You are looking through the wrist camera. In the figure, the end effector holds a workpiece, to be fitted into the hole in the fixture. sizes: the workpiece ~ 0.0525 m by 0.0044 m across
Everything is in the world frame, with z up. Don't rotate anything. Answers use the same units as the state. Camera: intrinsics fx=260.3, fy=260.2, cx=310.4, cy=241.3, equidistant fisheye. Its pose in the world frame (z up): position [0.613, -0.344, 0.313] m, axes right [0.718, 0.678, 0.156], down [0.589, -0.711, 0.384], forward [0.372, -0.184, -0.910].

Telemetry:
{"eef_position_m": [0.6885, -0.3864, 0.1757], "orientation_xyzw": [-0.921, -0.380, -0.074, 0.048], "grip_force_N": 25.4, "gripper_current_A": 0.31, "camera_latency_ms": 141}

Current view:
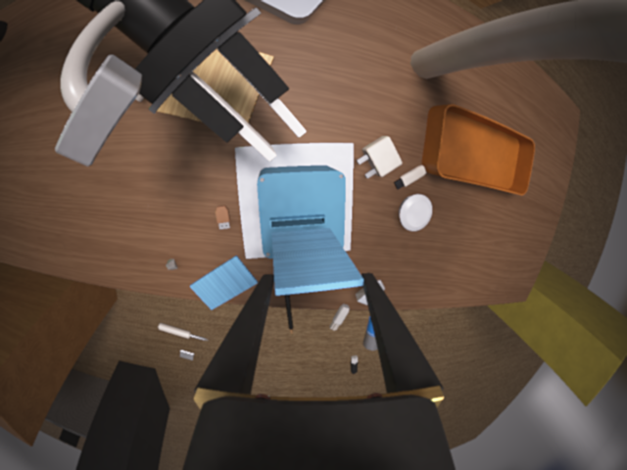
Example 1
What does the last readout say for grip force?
25.4 N
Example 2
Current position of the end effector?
[0.6885, -0.3864, 0.1757]
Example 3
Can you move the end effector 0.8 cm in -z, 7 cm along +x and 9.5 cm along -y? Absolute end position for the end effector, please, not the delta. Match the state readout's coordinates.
[0.7585, -0.4814, 0.1677]
